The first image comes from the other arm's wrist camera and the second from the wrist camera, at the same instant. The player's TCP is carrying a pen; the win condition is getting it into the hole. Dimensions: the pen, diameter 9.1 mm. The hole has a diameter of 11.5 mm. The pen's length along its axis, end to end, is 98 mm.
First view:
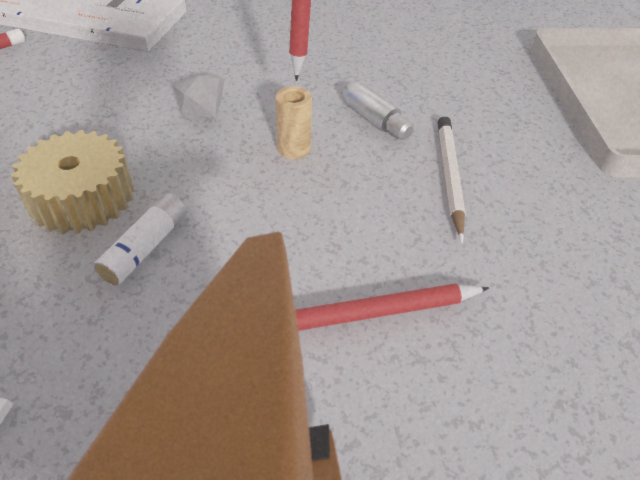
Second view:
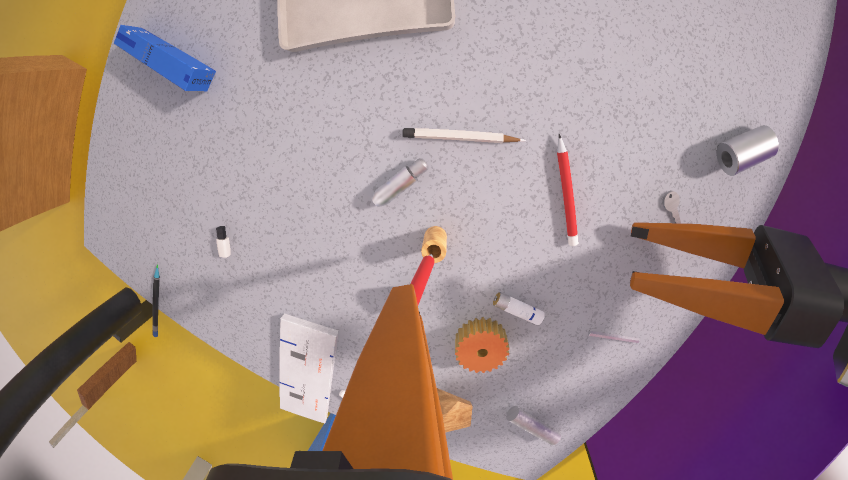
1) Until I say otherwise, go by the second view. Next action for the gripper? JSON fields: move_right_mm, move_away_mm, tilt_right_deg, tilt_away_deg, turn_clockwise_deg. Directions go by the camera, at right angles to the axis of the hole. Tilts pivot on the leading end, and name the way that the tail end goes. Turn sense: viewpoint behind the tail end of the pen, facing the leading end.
{"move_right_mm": 1.5, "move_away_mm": 1.1, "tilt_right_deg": 6, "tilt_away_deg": 2, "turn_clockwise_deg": 0}
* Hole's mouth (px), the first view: (293, 96)
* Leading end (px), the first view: (296, 80)
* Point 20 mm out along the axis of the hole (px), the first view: (293, 61)
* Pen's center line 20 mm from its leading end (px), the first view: (298, 43)
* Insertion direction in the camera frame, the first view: [-0.03, 0.67, 0.74]
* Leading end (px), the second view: (431, 254)
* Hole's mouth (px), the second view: (433, 251)
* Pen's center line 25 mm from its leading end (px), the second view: (426, 266)
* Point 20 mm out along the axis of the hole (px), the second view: (432, 262)
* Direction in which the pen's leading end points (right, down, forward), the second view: [0.16, -0.29, 0.94]
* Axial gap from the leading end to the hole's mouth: 8 mm
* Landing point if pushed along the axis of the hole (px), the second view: (431, 250)
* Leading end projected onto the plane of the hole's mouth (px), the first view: (296, 94)
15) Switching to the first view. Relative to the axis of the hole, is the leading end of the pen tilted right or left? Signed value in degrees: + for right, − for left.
-3
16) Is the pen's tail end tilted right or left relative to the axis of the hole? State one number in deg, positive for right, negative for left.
3
